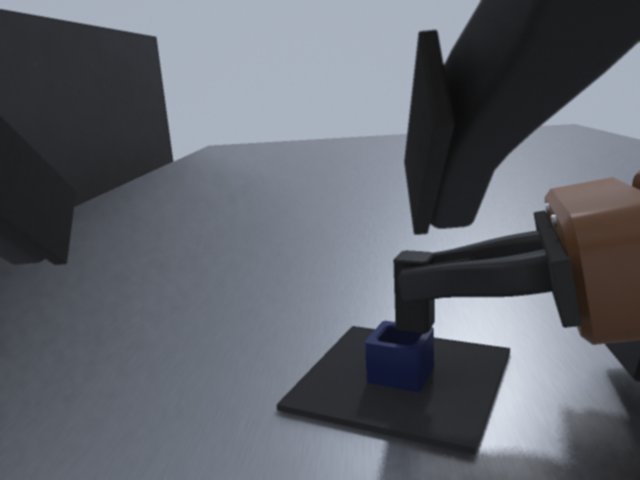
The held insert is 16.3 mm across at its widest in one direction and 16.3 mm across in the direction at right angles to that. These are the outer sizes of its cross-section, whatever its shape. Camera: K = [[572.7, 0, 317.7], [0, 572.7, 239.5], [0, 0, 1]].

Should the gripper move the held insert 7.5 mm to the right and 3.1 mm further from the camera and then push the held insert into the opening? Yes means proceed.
No. That move goes the wrong way. Shift the held insert 7.5 mm to the left and 3.1 mm further from the camera. Then slide it straight in.

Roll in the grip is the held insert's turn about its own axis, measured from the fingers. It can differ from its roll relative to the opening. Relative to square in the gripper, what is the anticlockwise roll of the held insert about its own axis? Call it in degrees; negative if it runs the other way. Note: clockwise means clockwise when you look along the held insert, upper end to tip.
-8

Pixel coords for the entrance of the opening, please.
(399, 334)

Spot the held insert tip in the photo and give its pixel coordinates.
(415, 326)

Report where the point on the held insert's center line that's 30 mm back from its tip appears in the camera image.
(414, 266)

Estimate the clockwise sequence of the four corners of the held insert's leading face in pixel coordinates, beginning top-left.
(404, 318), (434, 321), (426, 334), (395, 330)

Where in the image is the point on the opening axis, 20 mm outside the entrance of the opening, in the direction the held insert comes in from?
(398, 296)

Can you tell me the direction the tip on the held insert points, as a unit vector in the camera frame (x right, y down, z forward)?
[0.07, 0.96, 0.27]

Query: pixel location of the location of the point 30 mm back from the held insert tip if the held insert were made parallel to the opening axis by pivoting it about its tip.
(414, 266)

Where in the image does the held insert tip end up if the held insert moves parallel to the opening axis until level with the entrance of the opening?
(415, 337)

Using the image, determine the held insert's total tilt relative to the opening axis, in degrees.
0°
